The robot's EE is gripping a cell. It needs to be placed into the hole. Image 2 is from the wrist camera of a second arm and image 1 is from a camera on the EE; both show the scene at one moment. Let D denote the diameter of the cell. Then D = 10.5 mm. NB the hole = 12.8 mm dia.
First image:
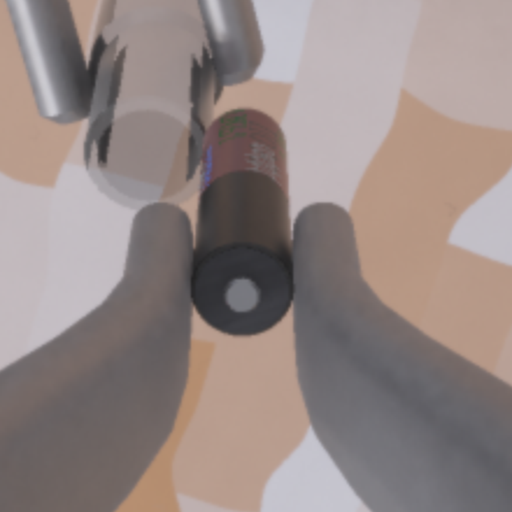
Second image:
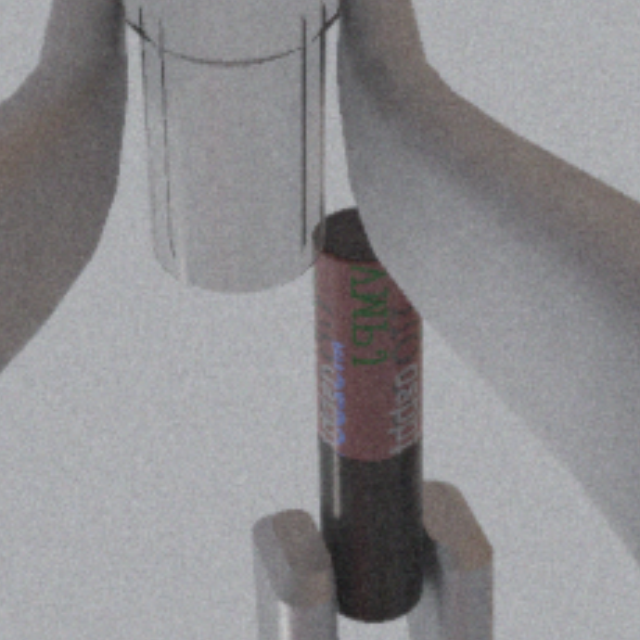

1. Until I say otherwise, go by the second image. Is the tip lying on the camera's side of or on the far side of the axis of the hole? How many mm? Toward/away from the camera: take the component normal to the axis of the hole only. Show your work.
The second image: tip at (367, 232), hole at (237, 239)
The first image: tip at (244, 147), hole at (147, 156)
Let g be the gap along the axis, d the offset away from the second image's camera, and s the offset to the right in the second image
s ≈ 12.2 mm
In the second image it looks -0.4 mm out along the axis: 0.77 g - 0.63 d + 0.03 s = -0.4
In the first image it looks -2.5 mm out along the axis: 0.45 g + 0.82 d - 0.36 s = -2.5
Solving: g = 0.6 mm, d = 2.0 mm
So: far side, 2.0 mm
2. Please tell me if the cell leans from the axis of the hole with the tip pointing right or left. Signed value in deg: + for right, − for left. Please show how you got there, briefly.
Tip at (367, 232)
30 mm back along its center line: (370, 483)
If it were straight, that would be at (362, 460)
The difference has a component of 7.8 px right
At about 9.84 px/mm, that's 7.8 / 9.84 = 0.8 mm
Its back end leans asin(0.8 / 30) = 2° that way, so its tip points left
So: -2
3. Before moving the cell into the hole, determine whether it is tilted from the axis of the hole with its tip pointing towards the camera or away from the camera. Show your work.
Tip at (367, 232)
30 mm back along its center line: (370, 483)
If it were straight, that would be at (362, 460)
The difference has a component of 25.1 px towards the camera
At about 7.26 px/mm, that's 25.1 / 7.26 = 3.5 mm
Its back end leans asin(3.5 / 30) = 7° that way, so its tip points away from the camera
So: away
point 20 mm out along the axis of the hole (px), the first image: (139, 232)
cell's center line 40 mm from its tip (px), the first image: (242, 275)
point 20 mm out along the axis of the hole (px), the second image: (241, 396)
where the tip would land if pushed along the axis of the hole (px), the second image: (367, 226)
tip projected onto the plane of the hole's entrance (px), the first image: (244, 144)
